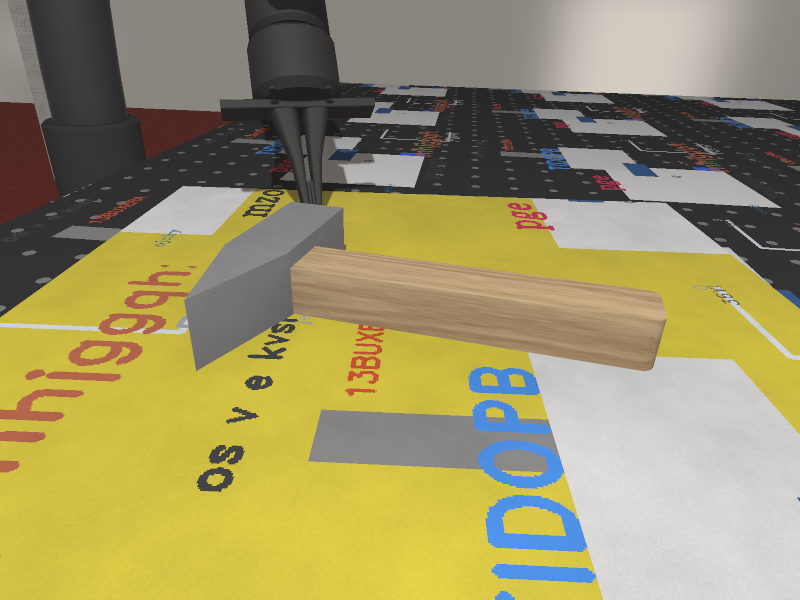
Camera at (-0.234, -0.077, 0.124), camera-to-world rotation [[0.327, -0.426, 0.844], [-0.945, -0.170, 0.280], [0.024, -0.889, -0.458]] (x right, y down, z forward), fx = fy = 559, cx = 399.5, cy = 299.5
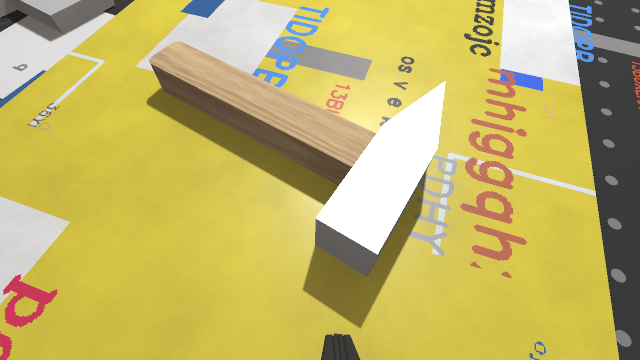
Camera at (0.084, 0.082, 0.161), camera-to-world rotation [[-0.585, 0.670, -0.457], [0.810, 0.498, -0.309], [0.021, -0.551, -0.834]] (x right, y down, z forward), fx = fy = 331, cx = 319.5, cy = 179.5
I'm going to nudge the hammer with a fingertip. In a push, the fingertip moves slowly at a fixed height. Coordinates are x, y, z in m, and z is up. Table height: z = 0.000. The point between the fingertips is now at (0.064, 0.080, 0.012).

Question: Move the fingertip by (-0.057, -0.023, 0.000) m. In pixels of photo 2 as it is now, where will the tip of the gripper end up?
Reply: (364, 215)

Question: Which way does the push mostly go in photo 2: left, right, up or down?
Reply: up

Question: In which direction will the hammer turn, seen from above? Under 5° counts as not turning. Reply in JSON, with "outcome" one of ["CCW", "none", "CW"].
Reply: {"outcome": "none"}
